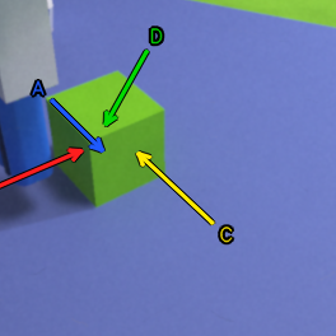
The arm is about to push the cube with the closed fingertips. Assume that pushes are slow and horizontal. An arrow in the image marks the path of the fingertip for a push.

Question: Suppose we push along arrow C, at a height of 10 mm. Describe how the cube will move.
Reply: It slides, and turns counterclockwise by about 25° (seen from above).
